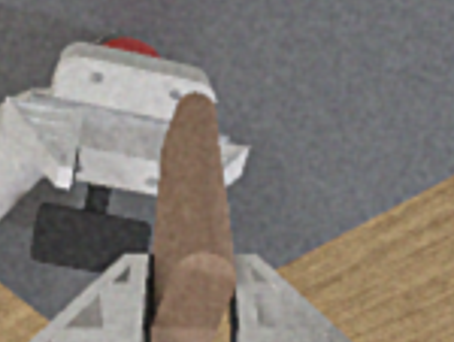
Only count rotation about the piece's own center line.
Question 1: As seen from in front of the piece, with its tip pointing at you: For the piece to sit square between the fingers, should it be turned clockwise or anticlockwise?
clockwise

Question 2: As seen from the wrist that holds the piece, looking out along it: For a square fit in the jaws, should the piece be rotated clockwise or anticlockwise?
anticlockwise

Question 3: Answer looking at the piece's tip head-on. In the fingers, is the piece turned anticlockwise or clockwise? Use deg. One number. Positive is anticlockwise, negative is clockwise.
18
